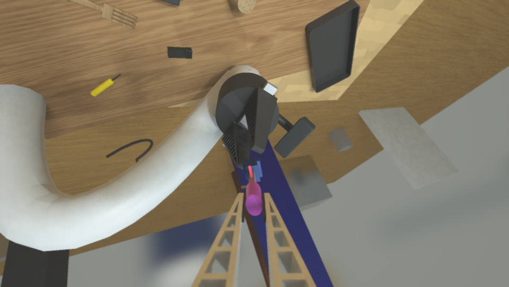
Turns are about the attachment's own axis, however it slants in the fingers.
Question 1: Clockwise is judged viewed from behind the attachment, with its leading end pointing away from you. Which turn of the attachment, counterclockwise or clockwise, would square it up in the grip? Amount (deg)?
clockwise, 11.0°
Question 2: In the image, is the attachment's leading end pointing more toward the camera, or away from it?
away
